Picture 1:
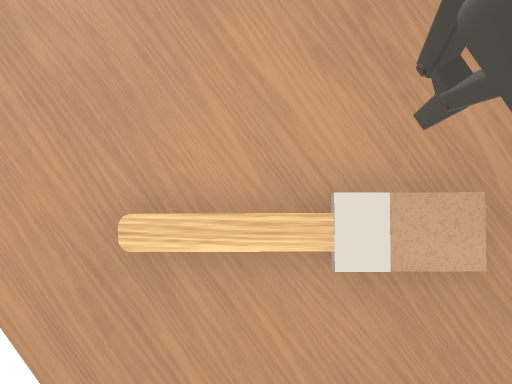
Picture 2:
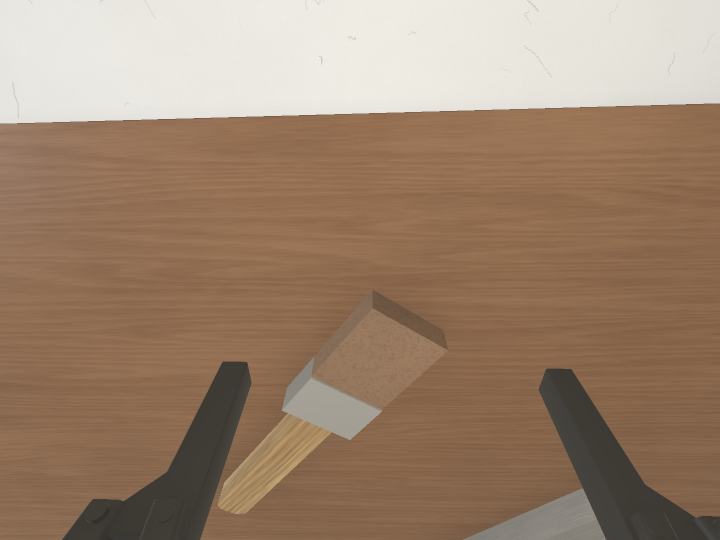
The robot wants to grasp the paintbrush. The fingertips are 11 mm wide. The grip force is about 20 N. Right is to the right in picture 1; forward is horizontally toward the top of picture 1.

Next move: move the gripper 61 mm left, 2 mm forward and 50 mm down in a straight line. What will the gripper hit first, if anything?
The table
